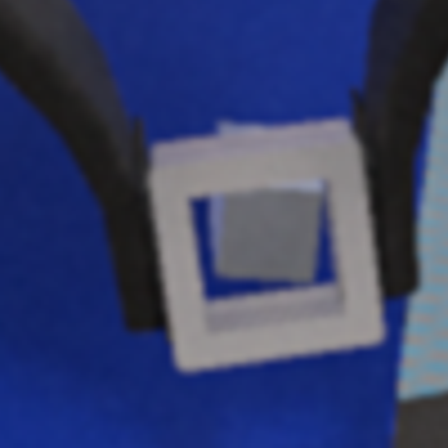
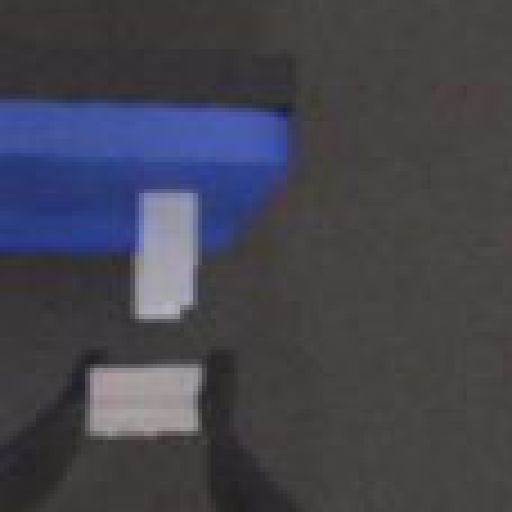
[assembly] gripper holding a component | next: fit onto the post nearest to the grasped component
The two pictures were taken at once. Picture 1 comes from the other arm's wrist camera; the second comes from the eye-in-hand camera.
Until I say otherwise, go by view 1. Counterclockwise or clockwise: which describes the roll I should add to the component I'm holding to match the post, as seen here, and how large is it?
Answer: Clockwise, 13°.
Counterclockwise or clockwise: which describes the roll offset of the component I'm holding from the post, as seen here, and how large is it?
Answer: Counterclockwise, 13°.
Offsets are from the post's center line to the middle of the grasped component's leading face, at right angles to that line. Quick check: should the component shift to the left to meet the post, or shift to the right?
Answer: It should shift to the right.
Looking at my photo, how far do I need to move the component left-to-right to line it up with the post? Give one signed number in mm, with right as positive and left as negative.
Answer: +0.7 mm
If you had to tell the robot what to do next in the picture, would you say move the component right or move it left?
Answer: I'd say move it right.
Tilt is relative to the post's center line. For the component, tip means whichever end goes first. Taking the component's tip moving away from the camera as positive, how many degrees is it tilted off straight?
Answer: 5°
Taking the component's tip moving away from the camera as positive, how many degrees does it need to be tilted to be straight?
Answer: -5°
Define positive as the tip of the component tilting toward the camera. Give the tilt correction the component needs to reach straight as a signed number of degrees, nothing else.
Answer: 5
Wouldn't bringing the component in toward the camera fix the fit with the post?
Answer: No
